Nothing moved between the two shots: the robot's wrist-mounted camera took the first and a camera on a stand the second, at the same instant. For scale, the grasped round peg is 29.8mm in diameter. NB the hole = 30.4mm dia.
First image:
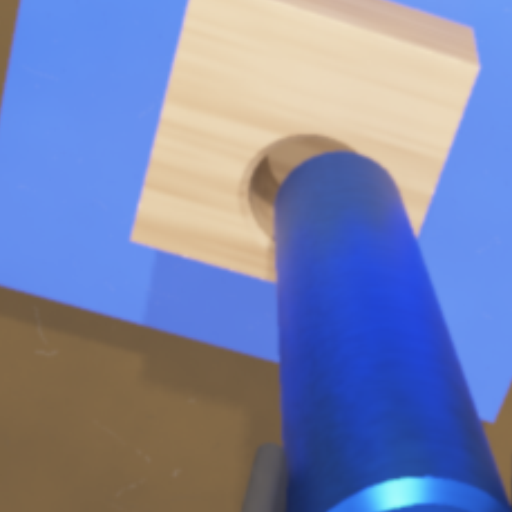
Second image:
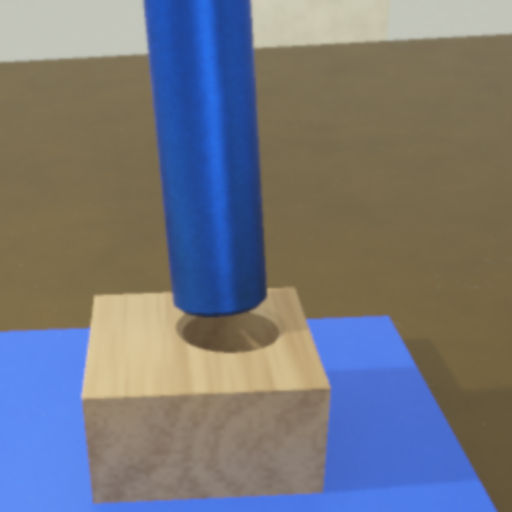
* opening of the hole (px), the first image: [310, 201]
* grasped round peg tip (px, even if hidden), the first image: [337, 207]
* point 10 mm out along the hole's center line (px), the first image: [305, 219]
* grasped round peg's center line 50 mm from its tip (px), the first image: [359, 319]
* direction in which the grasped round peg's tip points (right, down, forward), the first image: [-0.17, -0.35, 0.92]
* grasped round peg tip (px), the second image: [220, 304]
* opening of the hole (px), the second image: [230, 326]
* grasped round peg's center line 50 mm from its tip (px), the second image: [207, 141]
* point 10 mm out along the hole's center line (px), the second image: [230, 297]
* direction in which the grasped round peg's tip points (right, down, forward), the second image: [0.09, 0.92, 0.38]
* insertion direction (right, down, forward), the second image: [0.02, 0.85, 0.52]
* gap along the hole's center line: 4.5 mm
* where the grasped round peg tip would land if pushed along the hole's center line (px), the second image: [220, 317]
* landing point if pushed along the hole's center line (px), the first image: [339, 199]
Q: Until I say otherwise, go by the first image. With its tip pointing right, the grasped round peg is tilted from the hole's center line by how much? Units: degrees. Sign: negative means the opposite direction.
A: -9
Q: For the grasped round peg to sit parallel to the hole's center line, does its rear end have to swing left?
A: yes
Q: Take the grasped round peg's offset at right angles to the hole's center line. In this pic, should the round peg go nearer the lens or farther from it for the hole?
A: Farther
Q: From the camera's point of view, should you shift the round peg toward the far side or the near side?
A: The far side
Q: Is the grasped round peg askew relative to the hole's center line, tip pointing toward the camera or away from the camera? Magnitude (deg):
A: away, 3°
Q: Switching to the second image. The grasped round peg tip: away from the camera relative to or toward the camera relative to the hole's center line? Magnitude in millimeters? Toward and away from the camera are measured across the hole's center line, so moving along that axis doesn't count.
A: away, 6.2 mm
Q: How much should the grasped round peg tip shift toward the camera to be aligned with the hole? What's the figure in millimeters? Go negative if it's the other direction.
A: 6.2
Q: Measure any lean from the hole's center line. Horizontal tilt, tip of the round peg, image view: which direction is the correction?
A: Left
